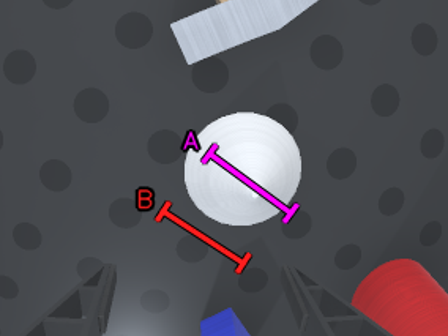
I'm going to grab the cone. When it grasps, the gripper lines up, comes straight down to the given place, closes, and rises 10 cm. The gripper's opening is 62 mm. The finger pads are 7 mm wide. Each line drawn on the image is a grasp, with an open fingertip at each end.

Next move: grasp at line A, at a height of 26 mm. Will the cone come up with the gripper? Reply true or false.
false
